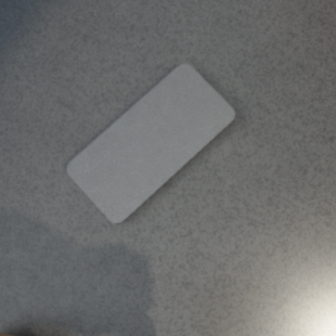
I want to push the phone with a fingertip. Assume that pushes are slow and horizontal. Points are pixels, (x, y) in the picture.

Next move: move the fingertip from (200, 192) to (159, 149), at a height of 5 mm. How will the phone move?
It slides along with almost no turn.
